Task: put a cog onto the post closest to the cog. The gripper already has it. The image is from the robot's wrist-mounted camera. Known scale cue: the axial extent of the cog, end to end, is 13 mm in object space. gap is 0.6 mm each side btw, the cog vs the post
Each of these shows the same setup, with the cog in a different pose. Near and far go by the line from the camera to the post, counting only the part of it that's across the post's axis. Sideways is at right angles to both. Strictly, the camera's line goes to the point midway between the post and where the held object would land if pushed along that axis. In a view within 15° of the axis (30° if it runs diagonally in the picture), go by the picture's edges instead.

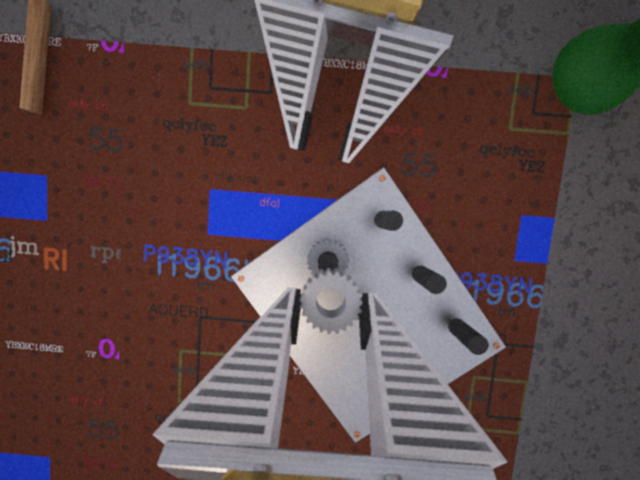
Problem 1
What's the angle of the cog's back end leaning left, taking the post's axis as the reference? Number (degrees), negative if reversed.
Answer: 0
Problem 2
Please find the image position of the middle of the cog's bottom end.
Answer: (330, 296)
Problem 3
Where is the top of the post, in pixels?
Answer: (328, 265)
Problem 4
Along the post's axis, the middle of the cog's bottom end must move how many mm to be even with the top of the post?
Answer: Unclear from nearly end-on: roughly 22 to 40 mm. A look from the side would help.

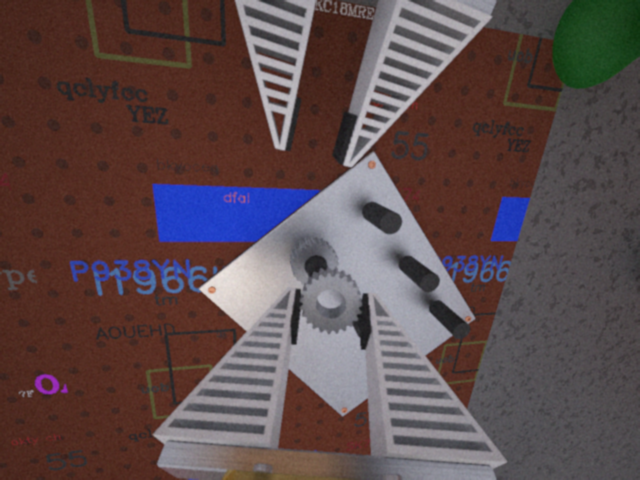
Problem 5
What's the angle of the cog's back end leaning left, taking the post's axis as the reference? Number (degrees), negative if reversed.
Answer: 7
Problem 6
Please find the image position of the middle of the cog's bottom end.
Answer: (330, 295)
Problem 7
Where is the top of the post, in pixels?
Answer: (320, 277)
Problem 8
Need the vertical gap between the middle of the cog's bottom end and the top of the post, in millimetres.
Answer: 12.8

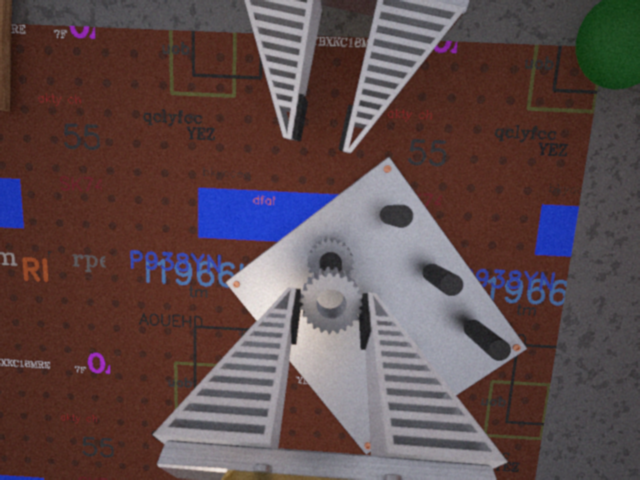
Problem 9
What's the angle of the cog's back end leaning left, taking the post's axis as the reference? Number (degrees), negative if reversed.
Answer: -2
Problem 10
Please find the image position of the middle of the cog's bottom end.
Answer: (330, 295)
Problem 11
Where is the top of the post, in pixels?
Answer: (331, 268)
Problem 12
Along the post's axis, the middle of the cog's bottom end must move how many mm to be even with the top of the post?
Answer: Unclear from nearly end-on: roughly 7 to 23 mm. A look from the side would help.

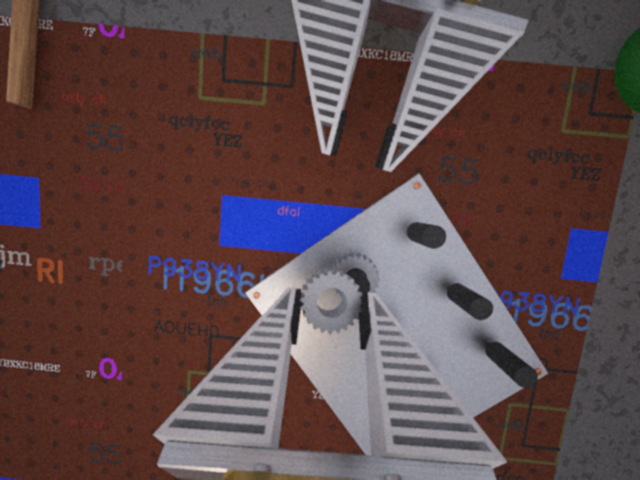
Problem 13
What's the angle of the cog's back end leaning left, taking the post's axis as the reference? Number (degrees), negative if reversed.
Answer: -7
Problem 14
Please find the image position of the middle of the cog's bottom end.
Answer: (328, 296)
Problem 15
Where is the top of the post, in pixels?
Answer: (358, 286)
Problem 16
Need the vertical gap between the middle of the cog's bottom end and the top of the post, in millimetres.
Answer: 10.5

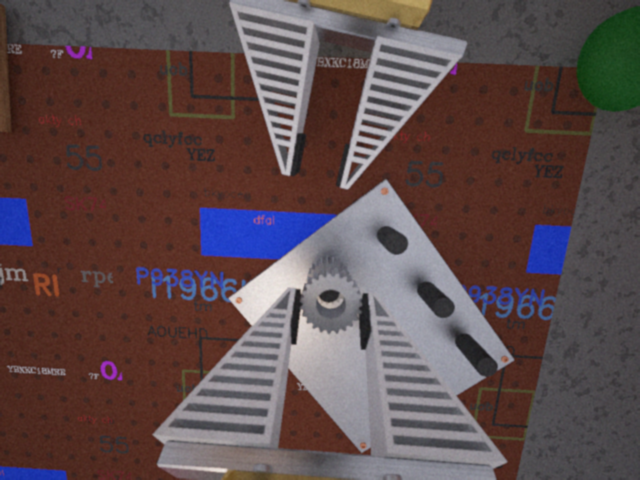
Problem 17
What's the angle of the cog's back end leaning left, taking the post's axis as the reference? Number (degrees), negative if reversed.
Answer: 0
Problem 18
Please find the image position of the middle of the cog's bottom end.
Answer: (330, 295)
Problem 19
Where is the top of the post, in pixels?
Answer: (328, 292)
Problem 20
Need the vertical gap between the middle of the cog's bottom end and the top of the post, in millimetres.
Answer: 19.8

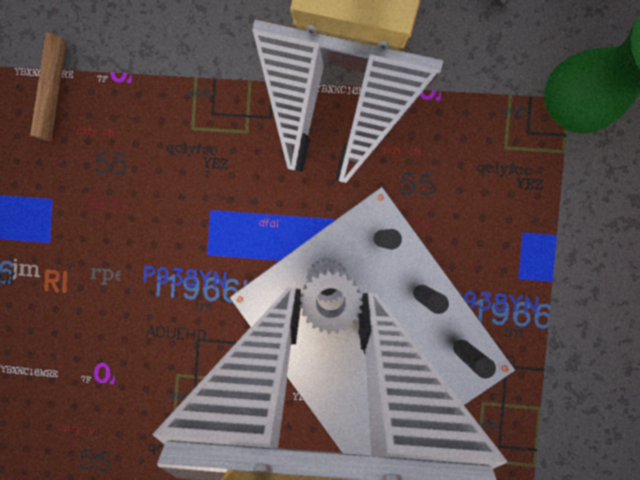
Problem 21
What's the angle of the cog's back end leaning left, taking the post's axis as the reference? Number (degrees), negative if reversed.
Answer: -1
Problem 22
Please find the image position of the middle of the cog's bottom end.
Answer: (330, 296)
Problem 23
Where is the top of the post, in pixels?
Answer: (327, 285)
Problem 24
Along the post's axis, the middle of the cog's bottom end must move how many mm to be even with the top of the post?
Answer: Unclear from nearly end-on: roughly 19 to 36 mm. A look from the side would help.

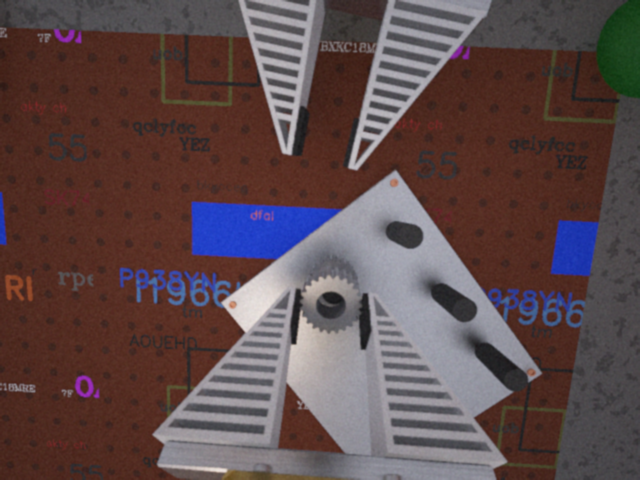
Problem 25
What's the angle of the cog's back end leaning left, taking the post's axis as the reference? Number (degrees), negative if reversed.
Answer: 1
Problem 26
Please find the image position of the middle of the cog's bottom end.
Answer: (330, 293)
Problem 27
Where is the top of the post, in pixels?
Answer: (334, 292)
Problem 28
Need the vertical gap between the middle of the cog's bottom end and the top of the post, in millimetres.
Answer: 2.4

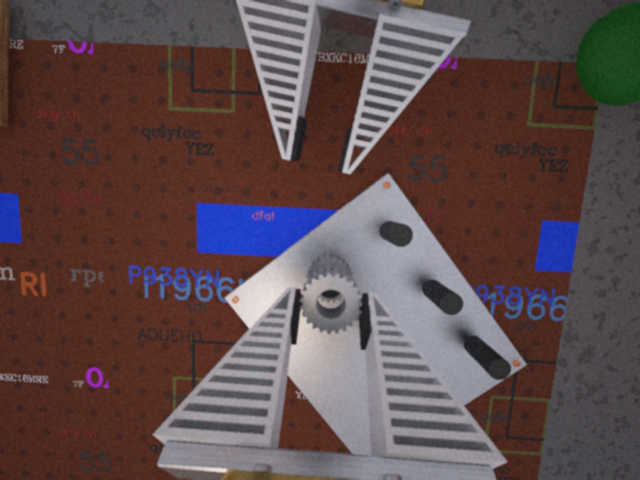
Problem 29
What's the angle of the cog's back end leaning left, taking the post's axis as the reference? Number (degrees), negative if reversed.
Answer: 0
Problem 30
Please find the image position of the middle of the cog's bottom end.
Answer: (330, 295)
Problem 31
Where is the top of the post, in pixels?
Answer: (330, 287)
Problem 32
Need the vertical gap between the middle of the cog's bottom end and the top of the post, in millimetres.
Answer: 12.7
